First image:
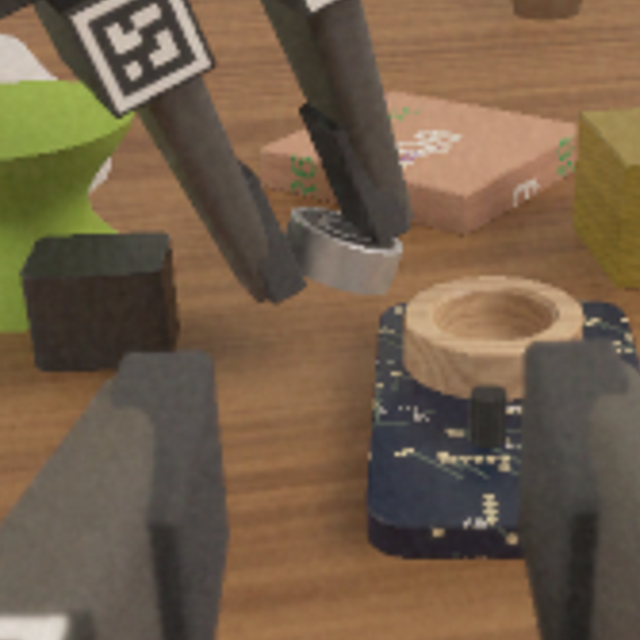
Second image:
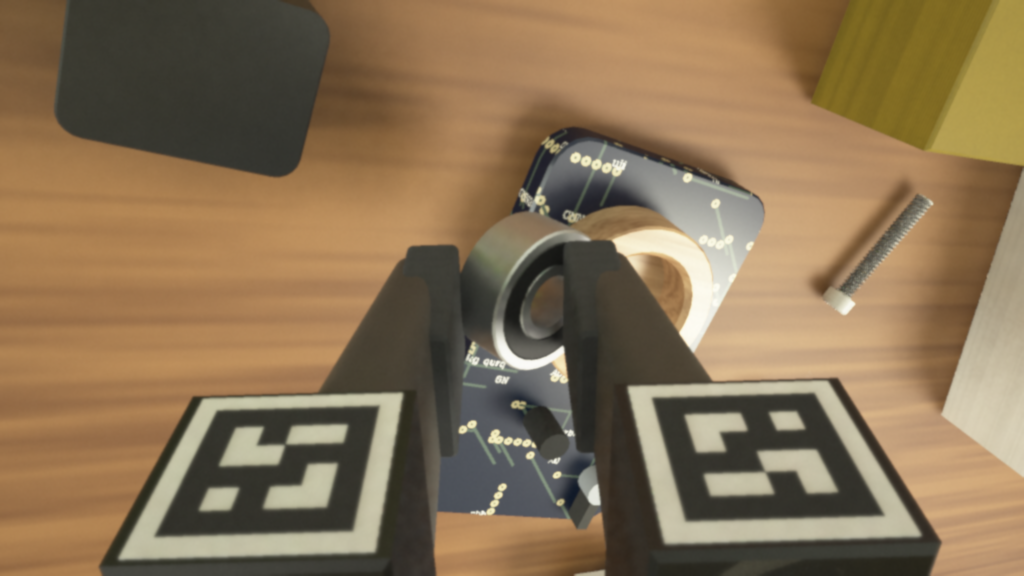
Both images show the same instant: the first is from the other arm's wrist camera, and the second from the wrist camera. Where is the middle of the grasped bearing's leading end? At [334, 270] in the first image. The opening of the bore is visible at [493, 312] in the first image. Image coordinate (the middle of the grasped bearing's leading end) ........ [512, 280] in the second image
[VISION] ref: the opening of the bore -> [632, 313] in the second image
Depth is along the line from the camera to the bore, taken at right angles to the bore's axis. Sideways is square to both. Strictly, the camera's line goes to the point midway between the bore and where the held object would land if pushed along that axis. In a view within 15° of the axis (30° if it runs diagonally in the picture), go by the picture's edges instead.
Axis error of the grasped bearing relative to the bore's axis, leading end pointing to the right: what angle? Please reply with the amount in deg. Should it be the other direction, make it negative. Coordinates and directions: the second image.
-17.1
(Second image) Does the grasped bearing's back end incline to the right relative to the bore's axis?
yes
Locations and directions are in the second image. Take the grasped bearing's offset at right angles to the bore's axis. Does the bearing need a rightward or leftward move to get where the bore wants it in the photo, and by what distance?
Rightward, 11 mm
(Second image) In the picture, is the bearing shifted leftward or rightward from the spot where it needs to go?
It's shifted leftward.
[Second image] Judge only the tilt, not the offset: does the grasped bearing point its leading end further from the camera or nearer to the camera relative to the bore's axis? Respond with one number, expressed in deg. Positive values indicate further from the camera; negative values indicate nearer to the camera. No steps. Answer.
-13.4
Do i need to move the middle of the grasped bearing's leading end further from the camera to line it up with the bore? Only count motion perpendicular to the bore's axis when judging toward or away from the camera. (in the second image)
yes
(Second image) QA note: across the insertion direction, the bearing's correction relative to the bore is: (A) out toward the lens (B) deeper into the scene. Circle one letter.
B
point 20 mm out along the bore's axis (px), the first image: [494, 205]
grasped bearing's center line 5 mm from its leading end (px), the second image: [536, 293]
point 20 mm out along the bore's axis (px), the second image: [696, 380]
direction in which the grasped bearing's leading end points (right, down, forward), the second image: [-0.67, -0.38, 0.64]
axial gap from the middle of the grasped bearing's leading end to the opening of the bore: 7 mm
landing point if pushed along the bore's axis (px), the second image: [496, 260]
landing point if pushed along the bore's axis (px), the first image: [335, 304]
